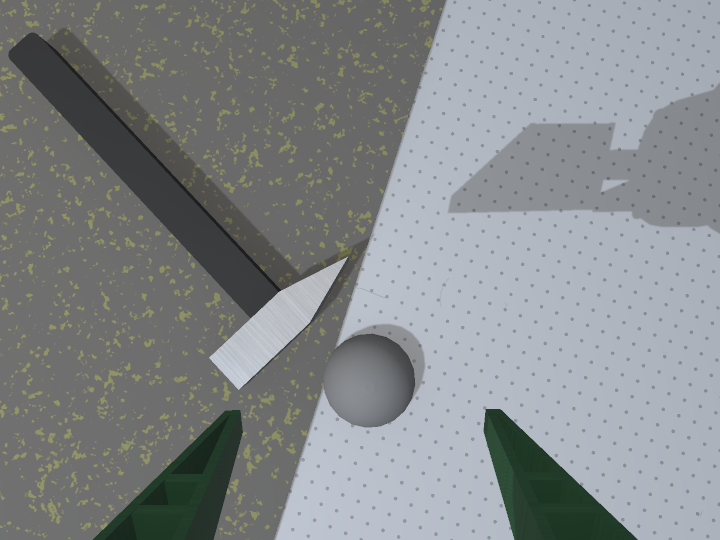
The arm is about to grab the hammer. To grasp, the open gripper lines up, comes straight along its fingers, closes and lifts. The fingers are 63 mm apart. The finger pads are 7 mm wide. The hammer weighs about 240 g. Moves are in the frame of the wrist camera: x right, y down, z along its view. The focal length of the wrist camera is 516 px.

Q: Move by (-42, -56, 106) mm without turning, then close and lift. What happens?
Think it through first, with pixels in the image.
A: Open fingertips: (204, 234) and (339, 233)
Their height above the table: 26 mm
Way in: clear.
Between the pads: nothing. They close 10 mm to the side of it.
Answer: The fingers miss it, and close on air.

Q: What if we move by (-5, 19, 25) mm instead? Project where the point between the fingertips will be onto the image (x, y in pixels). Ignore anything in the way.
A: (346, 458)

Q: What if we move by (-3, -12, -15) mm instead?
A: (351, 386)
